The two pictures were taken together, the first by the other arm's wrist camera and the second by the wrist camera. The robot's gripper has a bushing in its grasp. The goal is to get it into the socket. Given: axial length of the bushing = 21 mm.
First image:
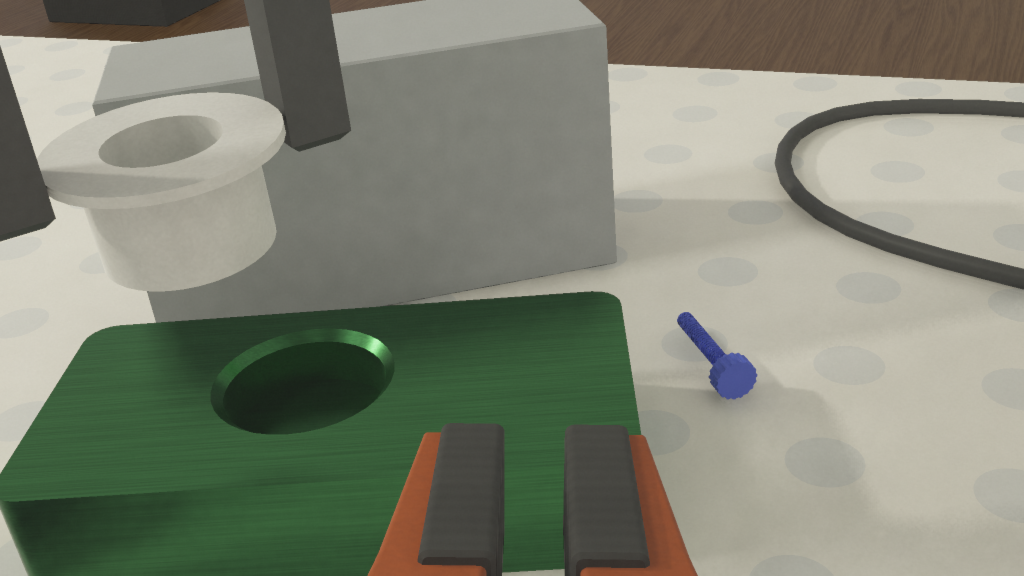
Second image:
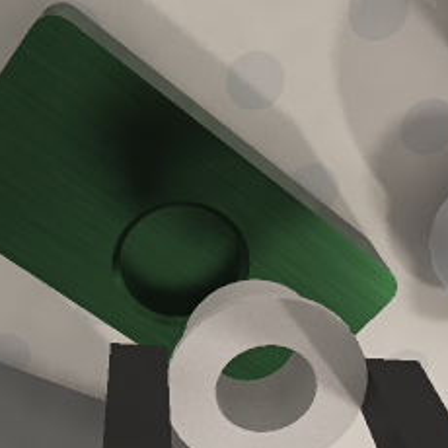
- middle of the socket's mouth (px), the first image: (303, 377)
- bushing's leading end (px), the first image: (191, 245)
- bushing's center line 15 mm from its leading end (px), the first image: (169, 169)
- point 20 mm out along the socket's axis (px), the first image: (284, 291)
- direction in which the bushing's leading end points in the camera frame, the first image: [0.09, 0.84, 0.53]
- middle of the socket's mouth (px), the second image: (180, 266)
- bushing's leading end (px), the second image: (250, 341)
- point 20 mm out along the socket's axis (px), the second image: (185, 301)
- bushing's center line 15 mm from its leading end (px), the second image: (261, 375)
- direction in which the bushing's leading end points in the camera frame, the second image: [-0.04, -0.43, 0.90]
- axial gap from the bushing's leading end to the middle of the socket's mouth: 34.2 mm
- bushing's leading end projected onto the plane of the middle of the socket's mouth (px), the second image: (233, 276)
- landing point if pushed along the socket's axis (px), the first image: (232, 401)

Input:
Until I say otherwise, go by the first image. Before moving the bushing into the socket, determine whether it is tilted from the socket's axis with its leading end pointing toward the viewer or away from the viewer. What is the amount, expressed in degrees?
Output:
2° away

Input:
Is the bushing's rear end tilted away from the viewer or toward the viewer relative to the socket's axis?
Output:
toward

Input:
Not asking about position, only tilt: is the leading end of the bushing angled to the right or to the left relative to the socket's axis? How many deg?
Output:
1° right

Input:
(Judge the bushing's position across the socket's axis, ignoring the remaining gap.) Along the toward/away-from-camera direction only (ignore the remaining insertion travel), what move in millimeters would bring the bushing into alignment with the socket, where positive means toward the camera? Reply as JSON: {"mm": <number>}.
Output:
{"mm": -1.9}

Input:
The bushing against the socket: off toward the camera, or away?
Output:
toward the camera
